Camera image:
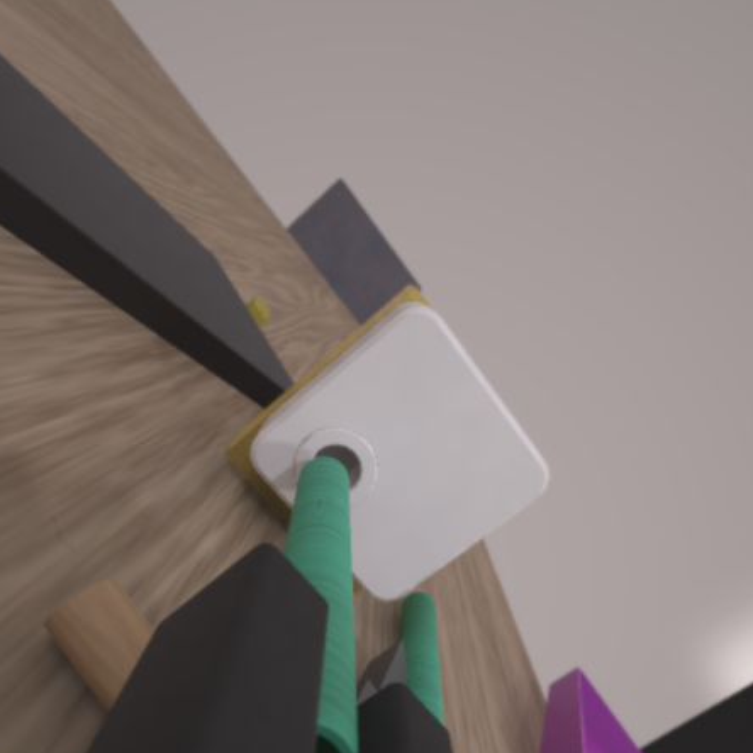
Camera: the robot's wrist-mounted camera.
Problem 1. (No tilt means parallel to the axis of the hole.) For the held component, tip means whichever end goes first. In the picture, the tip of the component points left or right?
left

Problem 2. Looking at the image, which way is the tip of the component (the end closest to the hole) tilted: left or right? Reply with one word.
left

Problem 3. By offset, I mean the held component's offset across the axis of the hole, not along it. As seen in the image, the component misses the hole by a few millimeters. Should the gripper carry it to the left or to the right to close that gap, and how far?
To the right, 2.7 mm

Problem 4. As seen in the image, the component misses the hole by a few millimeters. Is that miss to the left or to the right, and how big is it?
To the left, 2.7 mm

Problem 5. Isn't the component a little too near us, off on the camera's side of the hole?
No

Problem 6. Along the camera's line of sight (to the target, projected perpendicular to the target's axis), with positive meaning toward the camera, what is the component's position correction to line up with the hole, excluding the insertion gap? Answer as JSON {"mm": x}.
{"mm": 1.1}
